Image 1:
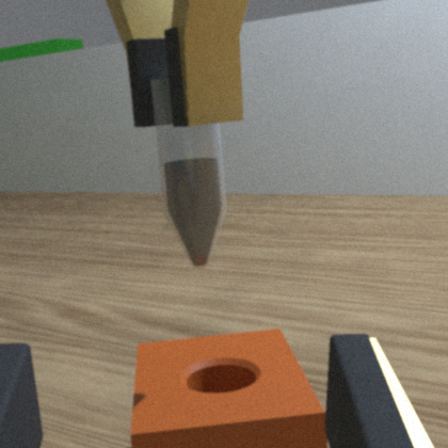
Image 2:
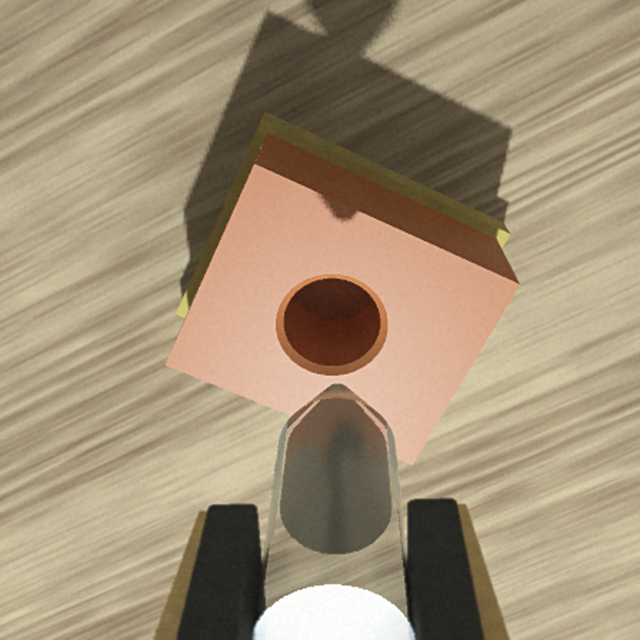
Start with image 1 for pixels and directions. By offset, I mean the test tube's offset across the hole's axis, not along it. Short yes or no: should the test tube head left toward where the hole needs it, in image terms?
No
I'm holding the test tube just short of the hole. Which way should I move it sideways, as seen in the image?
Right.
